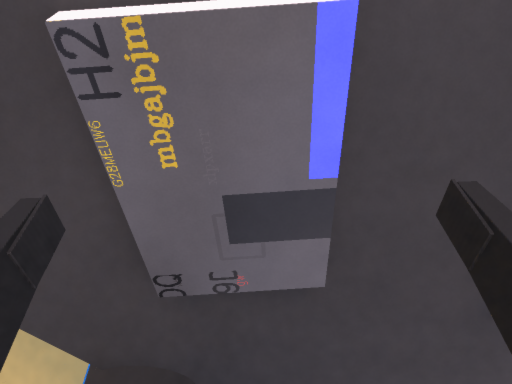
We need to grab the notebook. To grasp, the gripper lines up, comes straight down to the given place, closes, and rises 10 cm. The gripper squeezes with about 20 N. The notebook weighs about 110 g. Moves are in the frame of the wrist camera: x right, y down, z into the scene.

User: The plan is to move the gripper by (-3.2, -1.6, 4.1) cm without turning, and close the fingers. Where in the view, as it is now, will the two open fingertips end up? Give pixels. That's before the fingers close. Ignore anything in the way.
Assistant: (31, 162) and (300, 153)

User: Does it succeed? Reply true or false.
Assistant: false

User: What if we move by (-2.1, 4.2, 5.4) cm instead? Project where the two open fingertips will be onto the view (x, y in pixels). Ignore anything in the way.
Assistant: (79, 307) and (323, 297)

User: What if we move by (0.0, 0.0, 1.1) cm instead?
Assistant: (77, 210) and (423, 197)
